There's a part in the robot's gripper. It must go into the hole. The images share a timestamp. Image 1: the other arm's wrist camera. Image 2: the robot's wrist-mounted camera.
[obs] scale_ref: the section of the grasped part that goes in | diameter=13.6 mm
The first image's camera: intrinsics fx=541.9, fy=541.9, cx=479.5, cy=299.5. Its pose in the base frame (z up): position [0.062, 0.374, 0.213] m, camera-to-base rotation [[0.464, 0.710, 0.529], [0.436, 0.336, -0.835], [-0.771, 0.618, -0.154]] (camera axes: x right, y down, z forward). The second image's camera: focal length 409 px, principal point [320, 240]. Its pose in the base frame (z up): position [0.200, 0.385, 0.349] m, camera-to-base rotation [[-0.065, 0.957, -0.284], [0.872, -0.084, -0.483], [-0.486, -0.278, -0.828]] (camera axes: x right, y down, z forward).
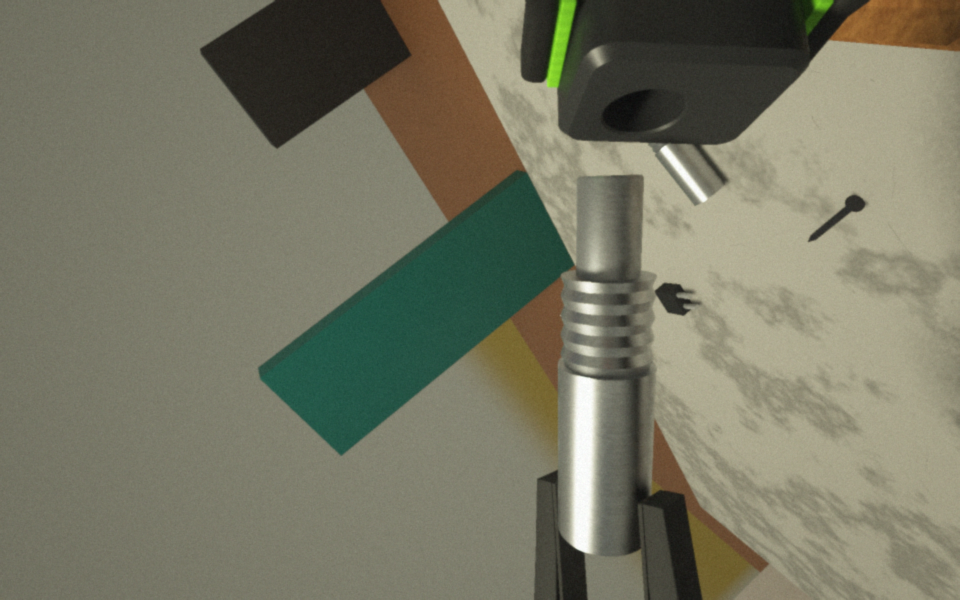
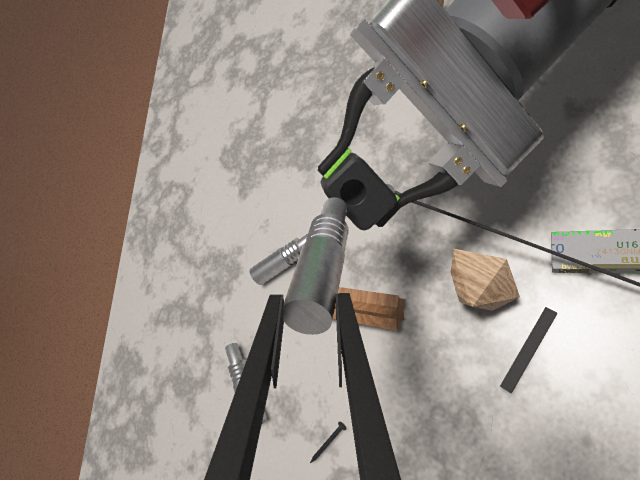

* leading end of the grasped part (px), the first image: [610, 175]
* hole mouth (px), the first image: [643, 113]
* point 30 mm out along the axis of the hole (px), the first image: [654, 267]
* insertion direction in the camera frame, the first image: [0.00, -0.98, 0.22]
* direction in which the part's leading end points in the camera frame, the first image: [-0.03, -0.98, -0.21]
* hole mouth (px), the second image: [353, 192]
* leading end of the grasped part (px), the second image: [335, 207]
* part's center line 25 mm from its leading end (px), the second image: [328, 234]
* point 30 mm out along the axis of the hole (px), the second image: [363, 205]
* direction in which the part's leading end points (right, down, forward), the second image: [0.17, -0.62, 0.77]
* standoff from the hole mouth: 7 mm
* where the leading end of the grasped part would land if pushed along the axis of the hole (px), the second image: [333, 204]
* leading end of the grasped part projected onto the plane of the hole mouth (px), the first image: [608, 146]
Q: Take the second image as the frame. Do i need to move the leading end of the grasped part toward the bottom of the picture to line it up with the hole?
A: no
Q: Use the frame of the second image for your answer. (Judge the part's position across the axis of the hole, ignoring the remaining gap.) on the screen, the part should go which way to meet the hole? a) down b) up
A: b
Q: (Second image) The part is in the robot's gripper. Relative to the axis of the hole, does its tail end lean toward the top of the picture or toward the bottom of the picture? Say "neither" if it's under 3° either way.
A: down
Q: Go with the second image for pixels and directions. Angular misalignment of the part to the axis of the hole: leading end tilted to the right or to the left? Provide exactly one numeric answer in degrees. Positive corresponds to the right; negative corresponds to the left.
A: 15
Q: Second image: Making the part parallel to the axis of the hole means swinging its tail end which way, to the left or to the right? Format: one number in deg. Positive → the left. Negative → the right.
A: -15
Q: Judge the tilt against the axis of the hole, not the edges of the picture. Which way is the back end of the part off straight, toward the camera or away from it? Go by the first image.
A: Away from the camera, by 24°.
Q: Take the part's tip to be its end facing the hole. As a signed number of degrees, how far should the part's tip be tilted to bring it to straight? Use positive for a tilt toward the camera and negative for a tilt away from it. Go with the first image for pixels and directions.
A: -24°
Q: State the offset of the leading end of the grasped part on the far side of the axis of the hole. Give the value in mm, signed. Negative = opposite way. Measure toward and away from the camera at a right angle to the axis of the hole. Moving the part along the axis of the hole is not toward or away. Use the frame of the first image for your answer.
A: 11
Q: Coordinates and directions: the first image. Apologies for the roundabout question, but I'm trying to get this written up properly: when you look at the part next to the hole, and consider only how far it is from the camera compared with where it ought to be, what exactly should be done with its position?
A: Move it closer to the camera
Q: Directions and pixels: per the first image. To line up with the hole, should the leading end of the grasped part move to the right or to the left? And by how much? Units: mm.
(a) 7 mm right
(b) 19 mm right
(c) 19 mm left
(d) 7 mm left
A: a
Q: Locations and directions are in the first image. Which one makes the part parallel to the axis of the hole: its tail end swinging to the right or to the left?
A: right
